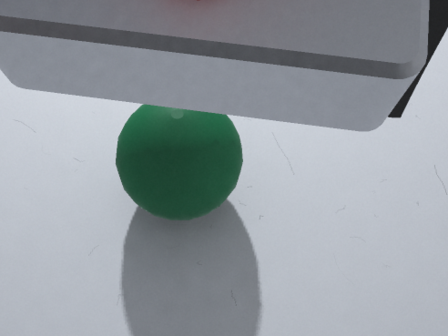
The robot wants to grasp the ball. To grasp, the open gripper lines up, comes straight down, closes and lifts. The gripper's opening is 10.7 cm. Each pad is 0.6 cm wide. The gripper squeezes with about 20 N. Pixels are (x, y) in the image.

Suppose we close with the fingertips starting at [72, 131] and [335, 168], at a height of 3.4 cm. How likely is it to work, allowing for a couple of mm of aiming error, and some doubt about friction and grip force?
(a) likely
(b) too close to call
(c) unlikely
b
